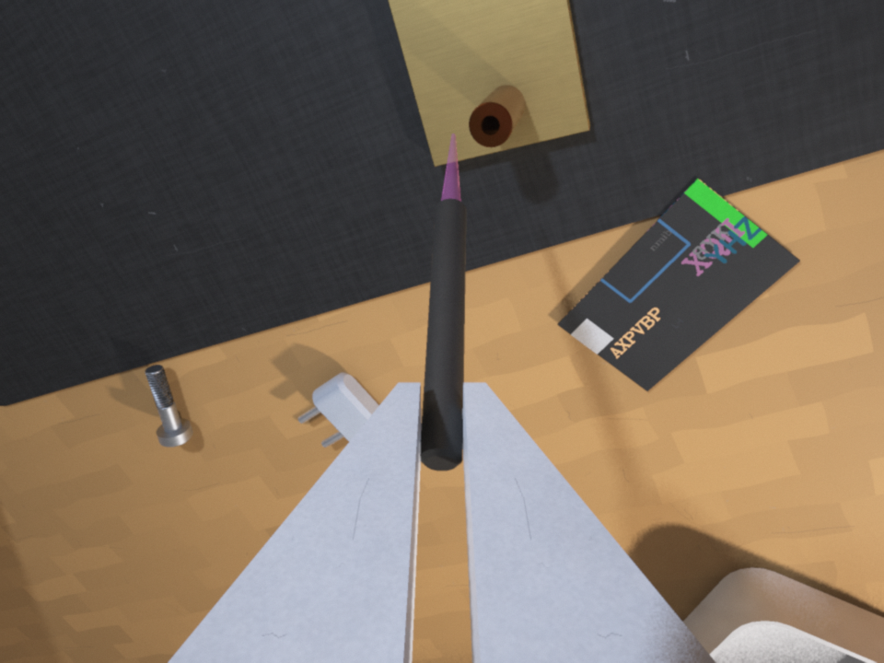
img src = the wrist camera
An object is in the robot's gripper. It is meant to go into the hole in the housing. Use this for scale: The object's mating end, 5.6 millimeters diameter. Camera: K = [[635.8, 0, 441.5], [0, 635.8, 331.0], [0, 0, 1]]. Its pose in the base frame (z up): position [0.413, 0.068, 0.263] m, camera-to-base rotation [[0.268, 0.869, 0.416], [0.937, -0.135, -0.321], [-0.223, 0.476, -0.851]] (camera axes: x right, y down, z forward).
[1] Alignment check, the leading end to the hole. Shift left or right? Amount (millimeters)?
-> 7 mm right
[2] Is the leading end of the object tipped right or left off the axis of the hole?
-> Left
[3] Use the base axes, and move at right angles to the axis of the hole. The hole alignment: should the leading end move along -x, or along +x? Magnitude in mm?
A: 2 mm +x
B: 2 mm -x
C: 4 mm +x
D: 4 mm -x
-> C
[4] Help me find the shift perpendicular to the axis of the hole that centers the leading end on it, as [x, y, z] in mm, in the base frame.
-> [3.9, 5.9, 0.0]
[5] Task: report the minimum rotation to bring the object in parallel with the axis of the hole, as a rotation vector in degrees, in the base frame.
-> [4, -24, 0]
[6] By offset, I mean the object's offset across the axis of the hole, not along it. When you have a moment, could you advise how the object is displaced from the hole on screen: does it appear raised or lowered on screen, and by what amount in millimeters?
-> Raised, 2 mm
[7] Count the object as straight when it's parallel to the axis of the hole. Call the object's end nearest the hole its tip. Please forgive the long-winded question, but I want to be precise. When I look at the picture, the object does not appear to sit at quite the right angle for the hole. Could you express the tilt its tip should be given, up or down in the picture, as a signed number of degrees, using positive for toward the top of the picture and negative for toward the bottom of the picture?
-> -22°
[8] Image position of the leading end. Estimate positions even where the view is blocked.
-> [453, 134]
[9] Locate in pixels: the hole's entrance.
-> [490, 125]
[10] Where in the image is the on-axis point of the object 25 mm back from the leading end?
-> [451, 189]
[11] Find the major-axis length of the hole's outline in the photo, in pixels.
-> 20
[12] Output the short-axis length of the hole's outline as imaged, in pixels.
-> 19
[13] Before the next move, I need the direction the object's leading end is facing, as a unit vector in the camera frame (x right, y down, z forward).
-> [0.03, -0.78, 0.62]
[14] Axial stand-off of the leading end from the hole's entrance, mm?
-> Can't tell exactly from nearly end-on: about 9 to 32 mm. A side view would help.
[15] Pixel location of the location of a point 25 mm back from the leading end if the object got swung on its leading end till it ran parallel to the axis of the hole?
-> [433, 155]
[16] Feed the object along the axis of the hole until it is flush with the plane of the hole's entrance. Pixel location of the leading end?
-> [470, 117]
